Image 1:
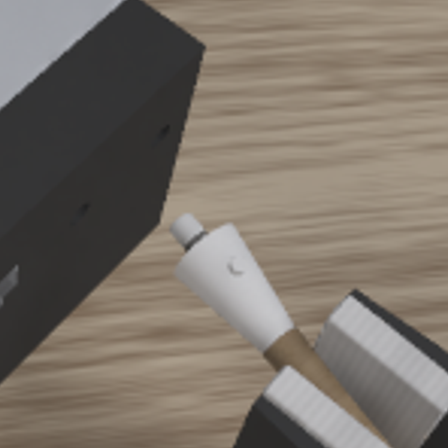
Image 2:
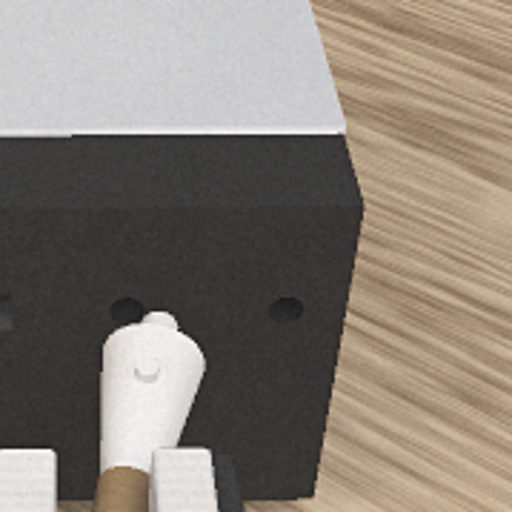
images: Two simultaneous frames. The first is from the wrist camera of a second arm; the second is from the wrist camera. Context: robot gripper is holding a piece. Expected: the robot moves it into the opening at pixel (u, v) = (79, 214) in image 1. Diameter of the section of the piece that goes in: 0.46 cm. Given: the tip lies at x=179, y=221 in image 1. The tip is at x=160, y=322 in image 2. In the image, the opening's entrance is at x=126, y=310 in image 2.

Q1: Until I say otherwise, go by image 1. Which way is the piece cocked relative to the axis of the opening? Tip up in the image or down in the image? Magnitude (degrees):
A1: 11 degrees up
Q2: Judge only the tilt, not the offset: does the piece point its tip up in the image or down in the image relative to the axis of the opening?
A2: up
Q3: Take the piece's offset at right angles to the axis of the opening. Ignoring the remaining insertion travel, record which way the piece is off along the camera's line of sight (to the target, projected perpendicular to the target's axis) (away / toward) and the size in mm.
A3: Toward, 11 mm
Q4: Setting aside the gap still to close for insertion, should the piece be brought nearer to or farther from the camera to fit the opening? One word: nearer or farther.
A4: farther
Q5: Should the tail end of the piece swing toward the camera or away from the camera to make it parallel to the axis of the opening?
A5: away
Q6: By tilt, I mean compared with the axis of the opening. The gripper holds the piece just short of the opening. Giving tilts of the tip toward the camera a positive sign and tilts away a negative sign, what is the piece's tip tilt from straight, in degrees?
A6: -3°
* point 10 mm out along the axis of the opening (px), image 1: x=124, y=249
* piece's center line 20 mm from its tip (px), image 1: x=258, y=315
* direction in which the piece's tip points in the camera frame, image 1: [-0.58, -0.78, 0.25]
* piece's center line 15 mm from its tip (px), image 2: x=142, y=415
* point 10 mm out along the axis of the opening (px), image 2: x=130, y=362
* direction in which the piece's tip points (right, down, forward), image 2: [0.20, -0.64, 0.74]
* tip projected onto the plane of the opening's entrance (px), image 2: x=151, y=234
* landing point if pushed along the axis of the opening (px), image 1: x=98, y=159
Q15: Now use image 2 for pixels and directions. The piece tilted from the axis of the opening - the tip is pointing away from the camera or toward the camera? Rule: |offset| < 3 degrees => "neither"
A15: neither
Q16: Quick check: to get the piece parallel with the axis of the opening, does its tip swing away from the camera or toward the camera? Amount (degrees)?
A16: 1 degree away
